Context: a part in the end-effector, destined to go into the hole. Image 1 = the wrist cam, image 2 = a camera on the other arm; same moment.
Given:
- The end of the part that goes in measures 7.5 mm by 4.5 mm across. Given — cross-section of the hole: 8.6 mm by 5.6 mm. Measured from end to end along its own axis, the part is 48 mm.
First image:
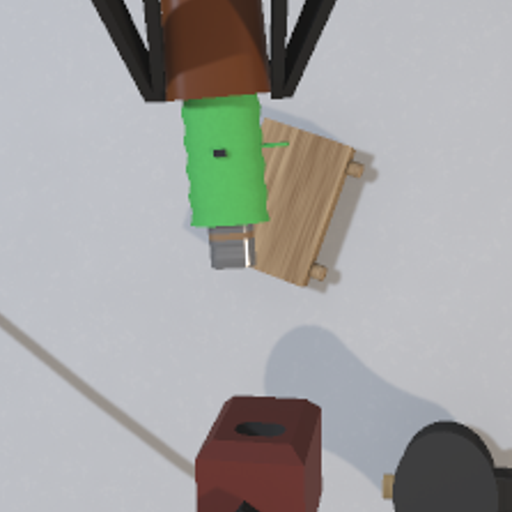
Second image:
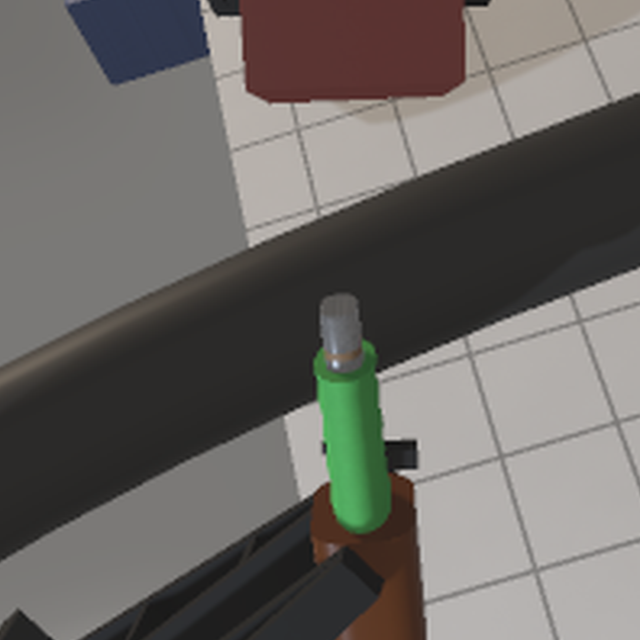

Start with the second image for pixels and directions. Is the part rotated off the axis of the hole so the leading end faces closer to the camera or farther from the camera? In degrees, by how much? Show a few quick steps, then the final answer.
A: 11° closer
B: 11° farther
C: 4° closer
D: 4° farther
Leading end at (338,305)
30 mm back along its center line: (365,522)
If it were straight, that would be at (348,514)
The difference has a component of 10.0 px closer to the camera
At about 4.57 px/mm, that's 10.0 / 4.57 = 2.2 mm
Its back end leans asin(2.2 / 30) = 4° that way, so its leading end points farther from the camera
Answer: D
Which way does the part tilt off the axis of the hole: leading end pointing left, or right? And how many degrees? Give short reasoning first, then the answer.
Leading end at (338,305)
30 mm back along its center line: (365,522)
If it were straight, that would be at (348,514)
The difference has a component of 16.3 px right
At about 7.8 px/mm, that's 16.3 / 7.8 = 2.1 mm
Its back end leans asin(2.1 / 30) = 4° that way, so its leading end points left
Answer: 4° left
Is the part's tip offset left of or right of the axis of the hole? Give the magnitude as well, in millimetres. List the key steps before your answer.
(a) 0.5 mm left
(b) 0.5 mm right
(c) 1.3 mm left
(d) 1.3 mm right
Leading end at (338,305), hole at (316,82)
Gap along the axis ≈ 27.5 mm
Pushed straight in, it lands at (327,92)
Its miss has a component of 10.7 px right
Scale that way ≈ 8.53 px/mm
Offset = 10.7 / 8.53 = 1.3 mm
Answer: d
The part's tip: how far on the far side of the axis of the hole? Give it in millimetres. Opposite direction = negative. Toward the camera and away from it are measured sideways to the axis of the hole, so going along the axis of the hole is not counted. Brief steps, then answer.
The second image: leading end at (338,305), hole at (316,82)
The first image: leading end at (233,266), hole at (260,429)
Let g be the gap along the axis, d the offset away from the second image's camera, and s the offset to the right in the second image
s ≈ 1.3 mm
In the second image it looks 27.4 mm out along the axis: 0.95 g - 0.3 d = 27.4
In the first image it looks -3.7 mm across the axis (right is positive): 0.98 d + 0.2 s = -3.7
Solving: g = 27.6 mm, d = -4.0 mm
Answer: -4.0
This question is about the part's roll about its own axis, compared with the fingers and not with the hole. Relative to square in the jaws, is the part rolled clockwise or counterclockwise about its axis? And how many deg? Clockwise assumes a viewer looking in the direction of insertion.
10° clockwise
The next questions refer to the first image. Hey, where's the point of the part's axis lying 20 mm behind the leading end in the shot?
(223,145)
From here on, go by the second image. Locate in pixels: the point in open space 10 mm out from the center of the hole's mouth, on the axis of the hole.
(320,161)
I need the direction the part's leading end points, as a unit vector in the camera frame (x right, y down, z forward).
[-0.11, -0.96, -0.26]
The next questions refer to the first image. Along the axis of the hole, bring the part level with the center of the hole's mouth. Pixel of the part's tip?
(238,424)
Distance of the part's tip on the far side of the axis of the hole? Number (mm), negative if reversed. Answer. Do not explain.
2.1
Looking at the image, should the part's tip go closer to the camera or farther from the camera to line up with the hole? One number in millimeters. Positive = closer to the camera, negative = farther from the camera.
2.1
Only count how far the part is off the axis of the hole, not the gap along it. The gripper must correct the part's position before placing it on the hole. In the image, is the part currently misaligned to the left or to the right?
To the left
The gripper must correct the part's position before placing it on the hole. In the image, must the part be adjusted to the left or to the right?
To the right
